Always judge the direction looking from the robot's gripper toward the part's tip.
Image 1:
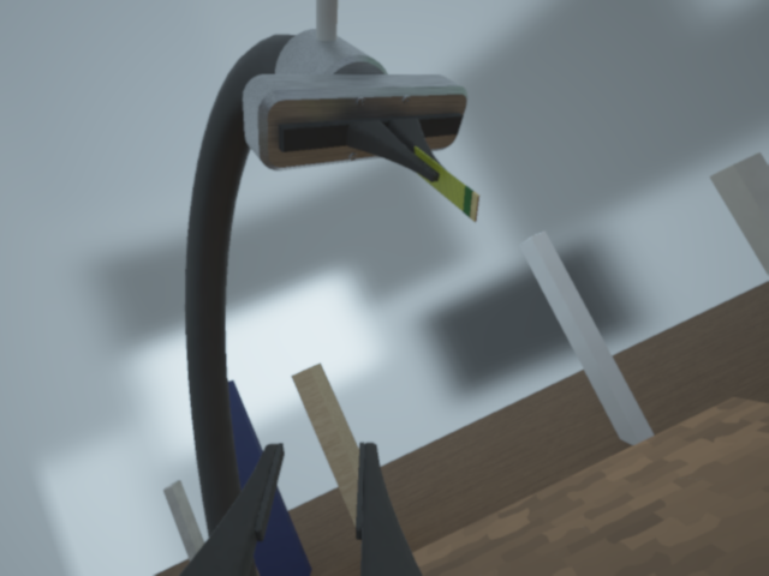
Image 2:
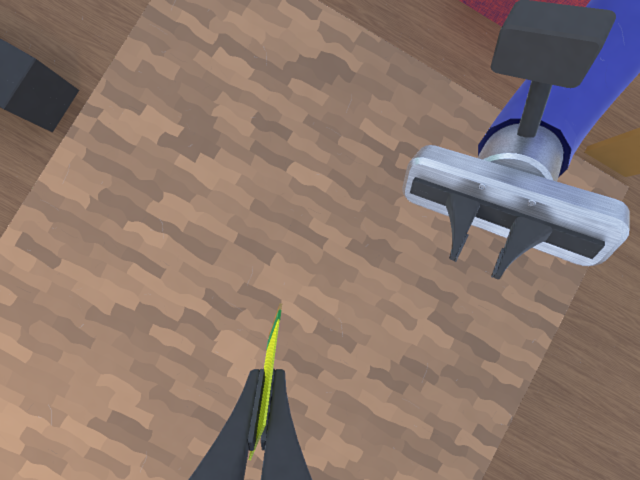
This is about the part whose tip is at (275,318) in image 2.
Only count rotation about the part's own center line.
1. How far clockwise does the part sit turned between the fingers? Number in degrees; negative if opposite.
19
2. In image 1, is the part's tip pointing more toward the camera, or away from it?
Toward
